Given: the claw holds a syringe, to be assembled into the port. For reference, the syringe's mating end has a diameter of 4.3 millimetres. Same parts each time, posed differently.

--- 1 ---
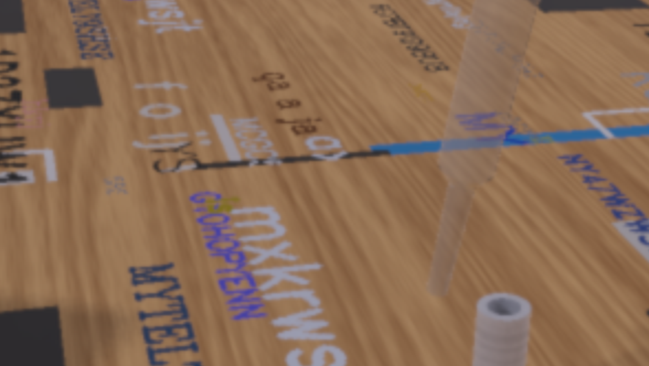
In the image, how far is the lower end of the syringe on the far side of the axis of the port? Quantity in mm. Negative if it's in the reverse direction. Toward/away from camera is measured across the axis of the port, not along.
0.5

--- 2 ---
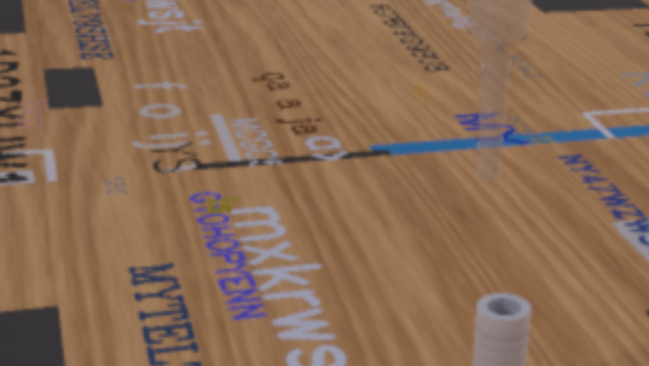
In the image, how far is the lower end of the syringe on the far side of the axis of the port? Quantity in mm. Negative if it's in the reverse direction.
-1.5

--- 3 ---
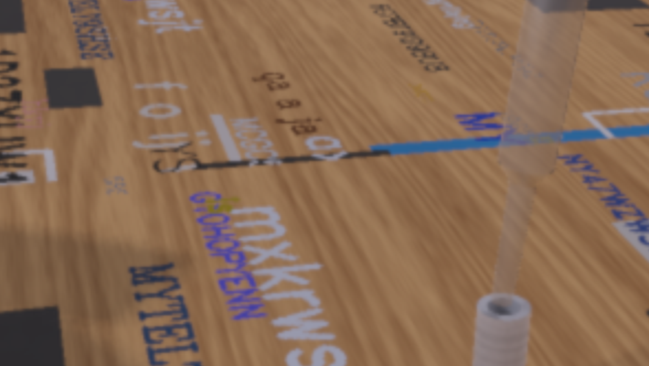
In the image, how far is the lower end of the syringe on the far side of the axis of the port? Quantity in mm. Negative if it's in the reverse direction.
-3.6

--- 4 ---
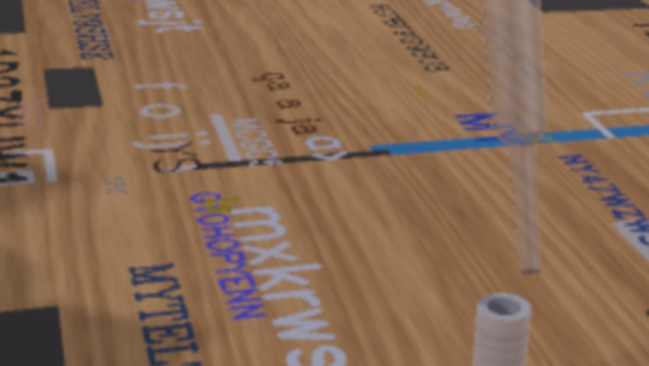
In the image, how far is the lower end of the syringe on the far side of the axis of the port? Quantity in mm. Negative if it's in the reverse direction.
2.2

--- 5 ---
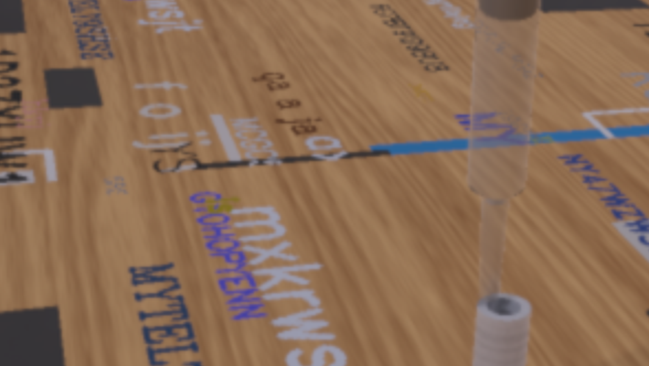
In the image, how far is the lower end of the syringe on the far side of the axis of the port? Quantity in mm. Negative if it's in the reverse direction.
2.0

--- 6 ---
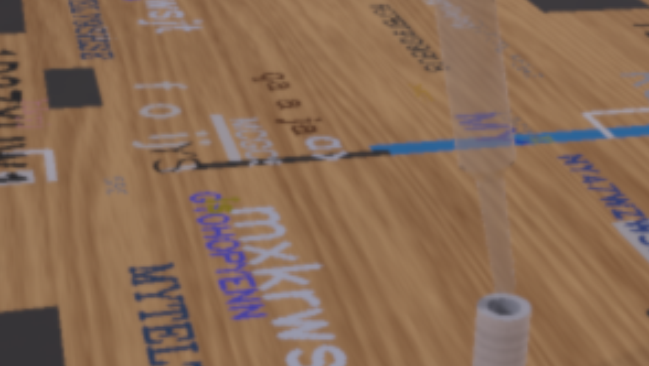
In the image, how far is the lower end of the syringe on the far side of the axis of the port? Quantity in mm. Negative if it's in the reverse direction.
1.3

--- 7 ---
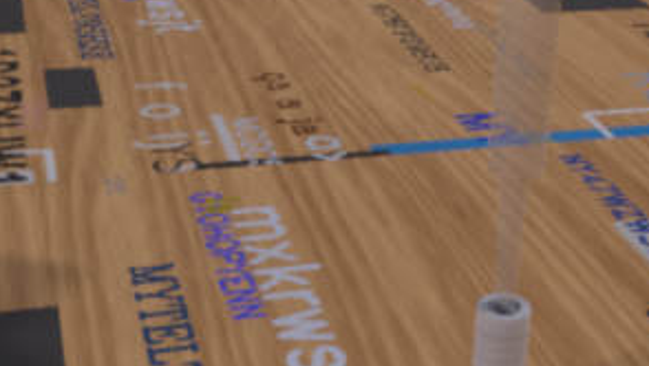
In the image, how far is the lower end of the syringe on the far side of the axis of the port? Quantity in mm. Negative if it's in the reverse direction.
0.0

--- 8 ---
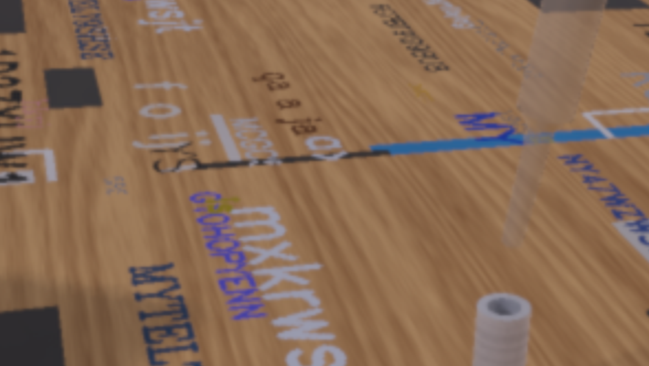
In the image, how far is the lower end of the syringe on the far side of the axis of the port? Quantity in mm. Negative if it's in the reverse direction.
0.1
